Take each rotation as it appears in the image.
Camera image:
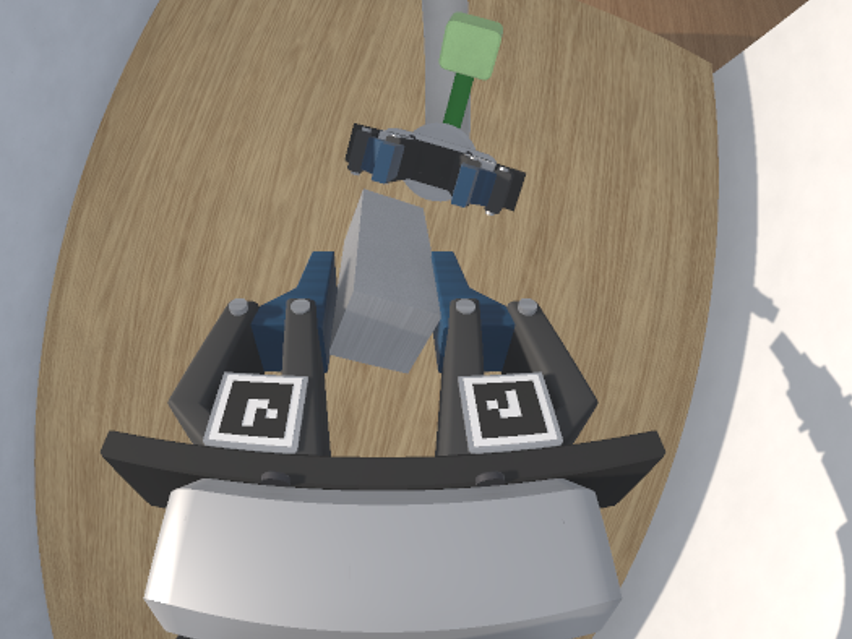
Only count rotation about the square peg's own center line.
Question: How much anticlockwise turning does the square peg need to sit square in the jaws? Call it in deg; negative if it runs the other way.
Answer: 20
